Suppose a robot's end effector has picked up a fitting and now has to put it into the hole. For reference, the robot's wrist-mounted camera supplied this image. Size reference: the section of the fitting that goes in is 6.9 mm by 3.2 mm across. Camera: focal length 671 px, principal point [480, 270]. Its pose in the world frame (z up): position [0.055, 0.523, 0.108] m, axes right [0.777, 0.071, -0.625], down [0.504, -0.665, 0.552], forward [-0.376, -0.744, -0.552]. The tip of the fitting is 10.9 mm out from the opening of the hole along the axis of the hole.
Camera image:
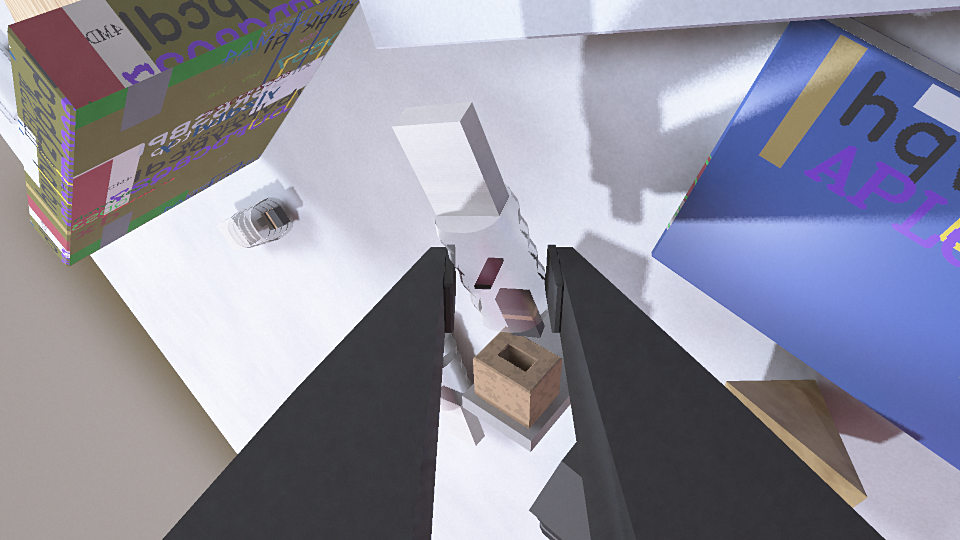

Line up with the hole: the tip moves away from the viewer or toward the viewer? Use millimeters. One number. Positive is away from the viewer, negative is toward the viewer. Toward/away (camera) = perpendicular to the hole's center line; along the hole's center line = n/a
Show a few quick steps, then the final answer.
Tip at [528, 331], hole at [517, 357]
Gap along the axis ≈ 10.9 mm
Pushed straight in, it lands at [527, 362]
Its miss has a component of 4.8 px toward the viewer
Scale that way ≈ 3.41 px/mm
Offset = 4.8 / 3.41 = 1.4 mm
Answer: 1.4
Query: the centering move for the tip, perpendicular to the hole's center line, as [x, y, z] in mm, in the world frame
[-2.7, -0.3, 0.2]
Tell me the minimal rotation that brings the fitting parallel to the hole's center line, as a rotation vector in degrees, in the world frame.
[-11, -1, -14]
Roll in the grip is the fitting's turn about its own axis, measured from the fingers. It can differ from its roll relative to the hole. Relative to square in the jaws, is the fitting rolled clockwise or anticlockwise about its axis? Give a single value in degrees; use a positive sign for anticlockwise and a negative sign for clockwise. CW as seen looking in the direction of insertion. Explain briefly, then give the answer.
Across its tip, its midline runs from [514, 329] to [543, 332]
Square in the fingers, that would run from [513, 334] to [543, 327]
So it's rolled about 22° clockwise
Answer: -22
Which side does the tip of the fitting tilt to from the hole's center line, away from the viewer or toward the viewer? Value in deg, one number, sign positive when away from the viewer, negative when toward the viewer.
1
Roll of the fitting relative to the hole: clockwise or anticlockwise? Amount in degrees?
16° anticlockwise
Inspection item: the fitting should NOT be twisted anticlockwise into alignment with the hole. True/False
True
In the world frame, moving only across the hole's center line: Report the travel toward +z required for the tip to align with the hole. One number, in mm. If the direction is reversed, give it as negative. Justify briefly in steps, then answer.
Move to the right ≈ -2.4 mm, along [0.81, 0.10, -0.57]
Move away from the viewer ≈ 1.4 mm, along [-0.57, -0.07, -0.82]
z: -2.4 × -0.57 + 1.4 × -0.82 = 0.2 mm
Answer: 0.2
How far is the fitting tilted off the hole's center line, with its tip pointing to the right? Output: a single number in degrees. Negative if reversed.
17
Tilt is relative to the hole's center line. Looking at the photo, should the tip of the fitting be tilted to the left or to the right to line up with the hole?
To the left.
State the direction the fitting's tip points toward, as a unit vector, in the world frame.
[0.35, -0.92, -0.19]
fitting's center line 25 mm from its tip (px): [492, 251]
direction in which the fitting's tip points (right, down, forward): [0.33, 0.68, 0.65]
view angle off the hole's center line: 39°
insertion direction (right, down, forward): [0.03, 0.72, 0.69]
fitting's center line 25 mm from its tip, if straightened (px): [531, 245]
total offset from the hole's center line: 2.7 mm
